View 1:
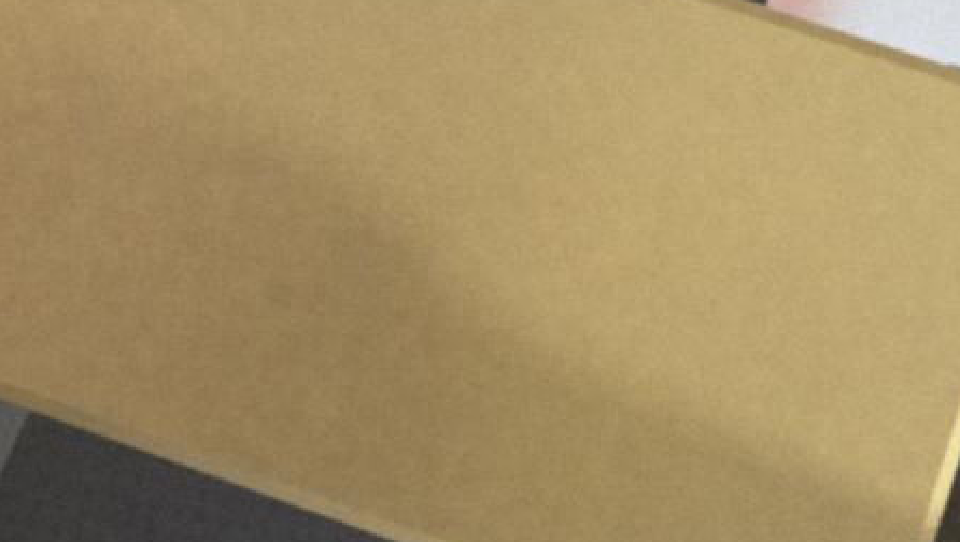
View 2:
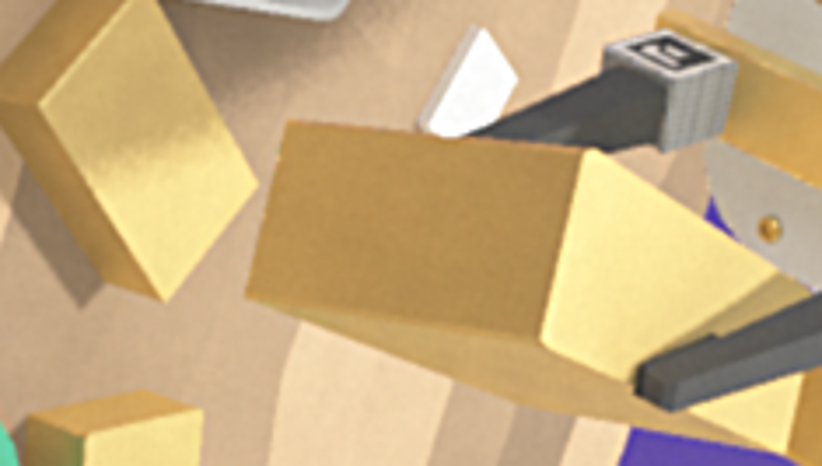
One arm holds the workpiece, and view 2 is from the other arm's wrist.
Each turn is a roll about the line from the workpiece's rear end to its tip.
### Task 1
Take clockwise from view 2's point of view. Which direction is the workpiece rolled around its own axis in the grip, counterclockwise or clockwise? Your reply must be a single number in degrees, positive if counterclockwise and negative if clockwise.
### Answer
19.0
